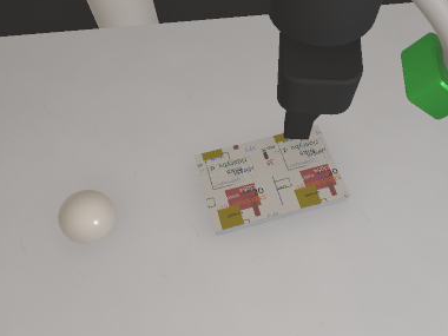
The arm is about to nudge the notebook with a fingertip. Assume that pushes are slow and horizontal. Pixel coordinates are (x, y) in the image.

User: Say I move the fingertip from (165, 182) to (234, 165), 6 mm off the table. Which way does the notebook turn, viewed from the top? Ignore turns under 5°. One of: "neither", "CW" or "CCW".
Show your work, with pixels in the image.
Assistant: In the image, it goes mostly right.
The center of mass is at (269, 177).
The push's line passes above the center of mass.
Pushing right, above the center of mass, turns it clockwise.
Answer: CW
